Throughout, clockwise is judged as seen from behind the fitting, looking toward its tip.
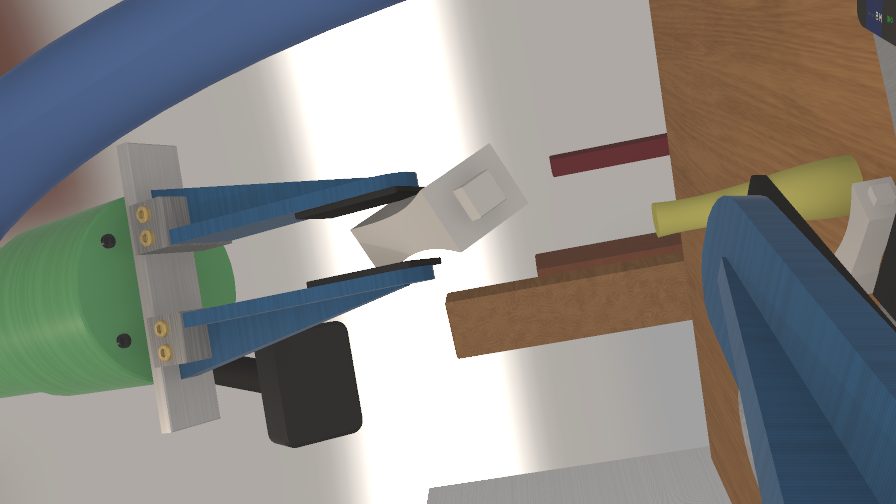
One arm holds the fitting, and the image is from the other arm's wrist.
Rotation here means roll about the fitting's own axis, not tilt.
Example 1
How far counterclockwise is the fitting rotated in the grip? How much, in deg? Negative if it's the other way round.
-25
